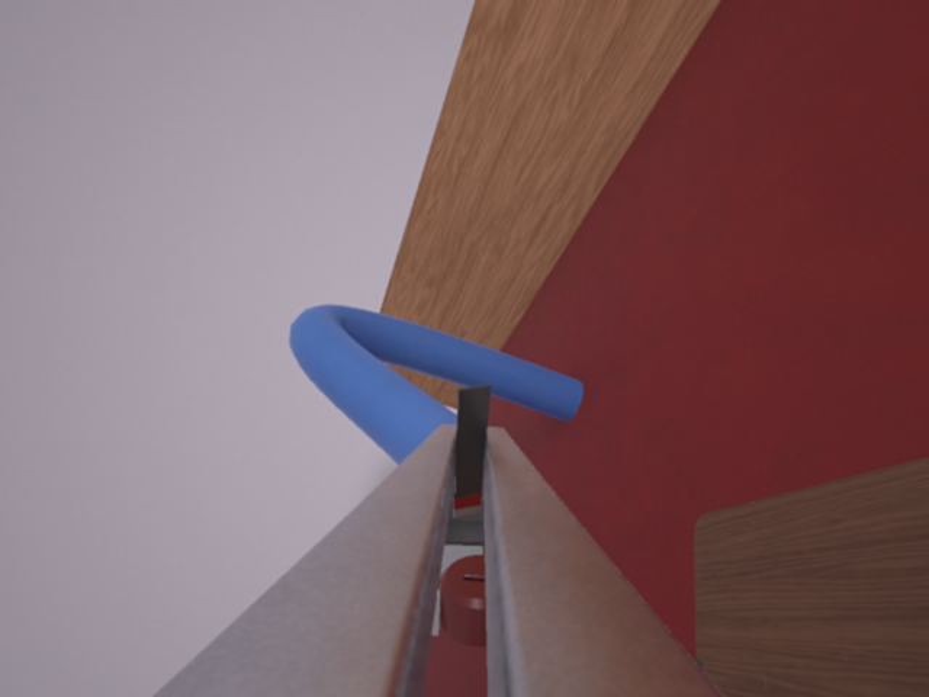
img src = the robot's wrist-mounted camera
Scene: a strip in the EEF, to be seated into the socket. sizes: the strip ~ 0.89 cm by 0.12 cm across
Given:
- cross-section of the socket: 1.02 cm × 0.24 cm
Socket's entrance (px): (478, 578)
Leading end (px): (466, 513)
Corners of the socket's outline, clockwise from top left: (464, 575), (493, 578), (493, 582), (463, 579)
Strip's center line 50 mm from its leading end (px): (473, 402)
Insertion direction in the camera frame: [-0.02, 0.98, 0.19]
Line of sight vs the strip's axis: 35°
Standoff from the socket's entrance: 25.1 mm
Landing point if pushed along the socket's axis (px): (465, 581)
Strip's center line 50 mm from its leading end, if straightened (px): (469, 365)
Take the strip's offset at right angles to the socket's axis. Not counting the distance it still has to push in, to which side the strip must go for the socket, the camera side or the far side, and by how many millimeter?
To the far side, 1.6 mm.
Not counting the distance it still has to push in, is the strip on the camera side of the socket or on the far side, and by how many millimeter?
On the camera side, 1.6 mm.
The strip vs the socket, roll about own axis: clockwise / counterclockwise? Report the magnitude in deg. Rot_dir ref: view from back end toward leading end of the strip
Counterclockwise, 22°
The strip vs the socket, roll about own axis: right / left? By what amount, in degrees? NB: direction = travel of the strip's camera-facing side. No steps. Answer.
Right, 22°
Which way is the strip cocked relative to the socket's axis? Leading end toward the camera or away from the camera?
Away
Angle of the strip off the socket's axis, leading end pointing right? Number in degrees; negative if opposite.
-2
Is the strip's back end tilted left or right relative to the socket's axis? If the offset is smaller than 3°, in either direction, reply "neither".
neither
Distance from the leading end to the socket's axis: 4.7 mm
